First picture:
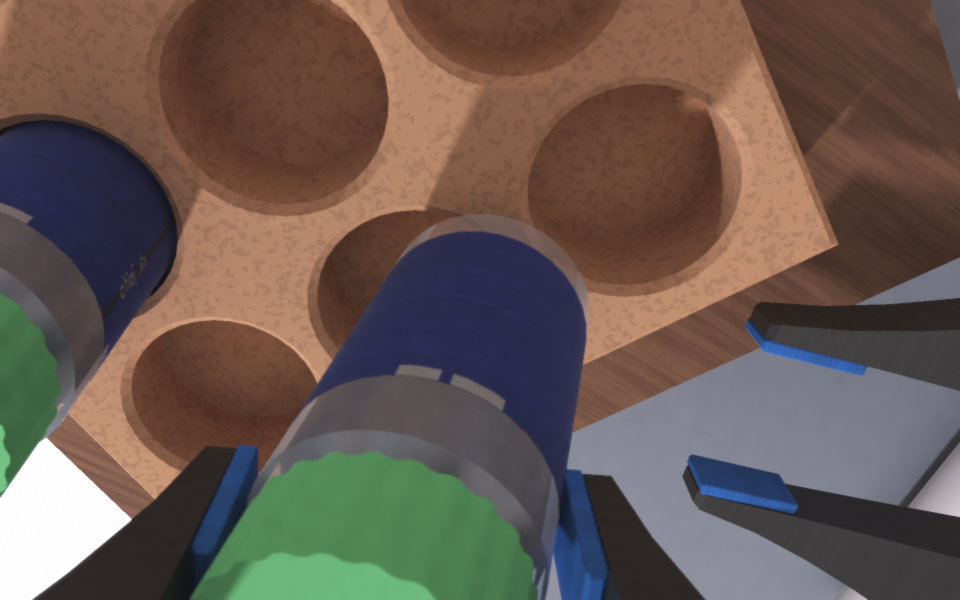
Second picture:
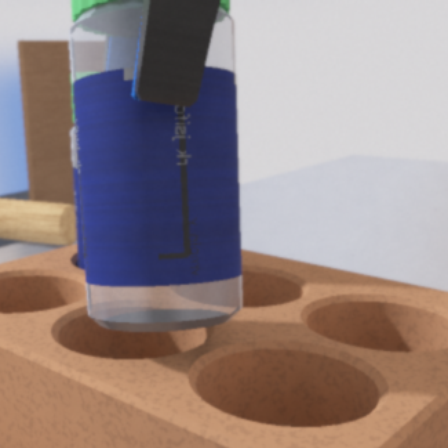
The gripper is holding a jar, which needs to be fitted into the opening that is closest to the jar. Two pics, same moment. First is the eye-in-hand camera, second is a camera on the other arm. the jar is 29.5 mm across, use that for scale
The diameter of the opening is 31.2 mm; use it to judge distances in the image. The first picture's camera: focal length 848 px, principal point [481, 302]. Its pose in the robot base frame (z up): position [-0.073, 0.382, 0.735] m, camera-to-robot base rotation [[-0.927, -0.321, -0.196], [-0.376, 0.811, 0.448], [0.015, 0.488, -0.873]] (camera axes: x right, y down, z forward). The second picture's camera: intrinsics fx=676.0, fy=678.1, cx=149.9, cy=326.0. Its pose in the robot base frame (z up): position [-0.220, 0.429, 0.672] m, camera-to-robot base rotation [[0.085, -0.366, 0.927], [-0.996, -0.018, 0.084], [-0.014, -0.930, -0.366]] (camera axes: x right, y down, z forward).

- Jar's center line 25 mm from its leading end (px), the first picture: [454, 396]
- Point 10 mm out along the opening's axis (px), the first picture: [413, 341]
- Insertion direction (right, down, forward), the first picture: [-0.01, -0.49, 0.87]
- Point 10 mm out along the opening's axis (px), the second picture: [131, 280]
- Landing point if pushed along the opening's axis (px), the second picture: [165, 343]
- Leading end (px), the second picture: [165, 319]
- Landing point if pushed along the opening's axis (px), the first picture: [489, 286]
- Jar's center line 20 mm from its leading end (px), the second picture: [160, 213]
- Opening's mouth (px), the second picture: [132, 326]
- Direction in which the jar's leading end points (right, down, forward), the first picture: [0.19, -0.46, 0.87]
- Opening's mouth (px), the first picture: [417, 306]
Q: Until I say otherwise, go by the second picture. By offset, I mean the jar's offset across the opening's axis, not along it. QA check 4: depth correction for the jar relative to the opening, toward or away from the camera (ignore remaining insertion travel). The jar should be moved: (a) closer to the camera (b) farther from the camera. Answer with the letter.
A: b
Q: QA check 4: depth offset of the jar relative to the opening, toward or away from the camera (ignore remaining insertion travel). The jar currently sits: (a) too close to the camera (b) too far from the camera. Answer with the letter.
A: a
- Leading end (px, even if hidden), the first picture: [490, 302]
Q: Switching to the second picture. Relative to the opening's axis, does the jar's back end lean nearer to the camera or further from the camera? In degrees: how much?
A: 11 deg further
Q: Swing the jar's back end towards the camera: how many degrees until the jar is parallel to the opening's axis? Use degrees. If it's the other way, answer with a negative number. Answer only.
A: 11
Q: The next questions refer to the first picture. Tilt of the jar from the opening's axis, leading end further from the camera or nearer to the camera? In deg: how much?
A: 1 deg further
